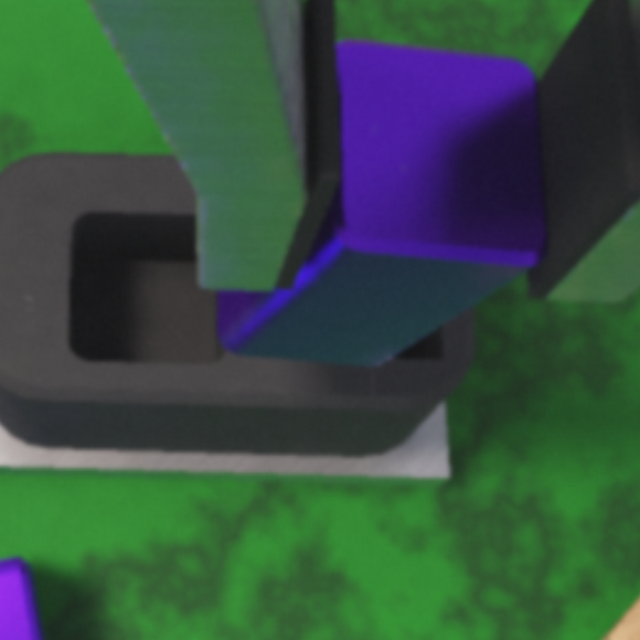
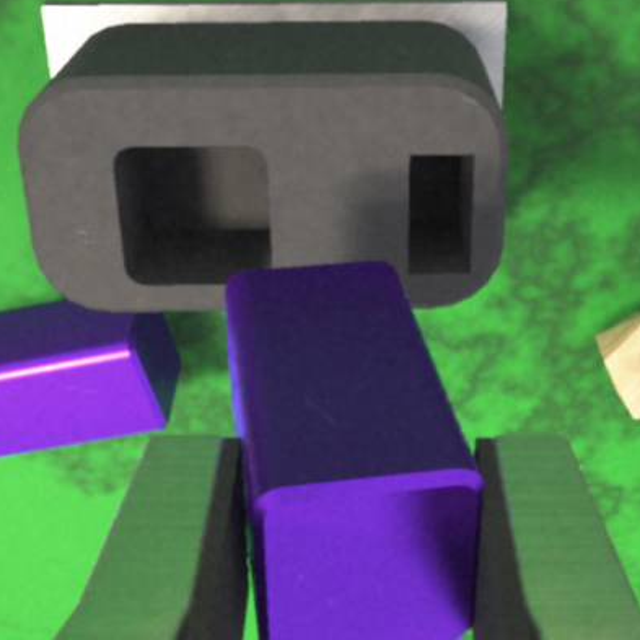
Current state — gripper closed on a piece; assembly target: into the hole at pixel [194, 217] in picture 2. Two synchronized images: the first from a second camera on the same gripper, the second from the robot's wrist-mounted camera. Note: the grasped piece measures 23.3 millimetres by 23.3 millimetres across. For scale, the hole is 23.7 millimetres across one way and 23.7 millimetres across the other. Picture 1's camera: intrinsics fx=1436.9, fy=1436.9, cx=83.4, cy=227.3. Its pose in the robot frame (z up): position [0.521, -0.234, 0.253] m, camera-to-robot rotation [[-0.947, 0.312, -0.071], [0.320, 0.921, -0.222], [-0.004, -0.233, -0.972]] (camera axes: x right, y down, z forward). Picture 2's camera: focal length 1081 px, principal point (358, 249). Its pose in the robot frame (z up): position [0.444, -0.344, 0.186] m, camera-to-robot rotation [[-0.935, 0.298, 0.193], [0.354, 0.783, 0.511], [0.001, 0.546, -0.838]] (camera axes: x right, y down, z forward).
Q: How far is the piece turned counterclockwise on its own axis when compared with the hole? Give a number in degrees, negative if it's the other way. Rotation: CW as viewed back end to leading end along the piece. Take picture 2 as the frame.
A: -0.5
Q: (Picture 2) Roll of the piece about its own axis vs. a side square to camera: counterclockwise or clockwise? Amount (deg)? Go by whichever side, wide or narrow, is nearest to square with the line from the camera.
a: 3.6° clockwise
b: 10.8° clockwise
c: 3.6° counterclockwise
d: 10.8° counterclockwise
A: b
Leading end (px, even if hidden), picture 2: (312, 335)
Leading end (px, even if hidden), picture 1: (302, 276)
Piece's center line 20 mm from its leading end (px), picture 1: (354, 228)
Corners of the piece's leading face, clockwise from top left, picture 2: (231, 274), (388, 262), (386, 391), (239, 405)
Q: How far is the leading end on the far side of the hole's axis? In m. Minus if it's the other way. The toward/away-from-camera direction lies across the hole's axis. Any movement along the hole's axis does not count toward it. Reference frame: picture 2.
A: 0.002
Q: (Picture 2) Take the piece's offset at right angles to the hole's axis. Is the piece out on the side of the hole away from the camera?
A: Yes
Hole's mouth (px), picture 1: (148, 286)
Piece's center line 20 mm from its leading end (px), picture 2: (333, 421)
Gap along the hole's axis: 0.025 m
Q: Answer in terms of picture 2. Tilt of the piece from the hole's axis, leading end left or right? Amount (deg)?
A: 9.8° left
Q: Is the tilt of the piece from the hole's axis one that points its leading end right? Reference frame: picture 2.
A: No
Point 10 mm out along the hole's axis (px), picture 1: (151, 264)
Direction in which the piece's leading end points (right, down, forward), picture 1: [-0.17, 0.32, 0.93]
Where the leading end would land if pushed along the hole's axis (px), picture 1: (278, 333)
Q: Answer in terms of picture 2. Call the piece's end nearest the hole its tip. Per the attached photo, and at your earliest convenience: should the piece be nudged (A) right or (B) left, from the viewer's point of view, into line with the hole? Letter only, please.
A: B
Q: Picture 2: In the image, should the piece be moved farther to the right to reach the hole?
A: No
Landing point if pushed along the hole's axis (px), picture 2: (318, 255)
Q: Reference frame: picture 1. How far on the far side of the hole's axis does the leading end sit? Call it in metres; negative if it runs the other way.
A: -0.002
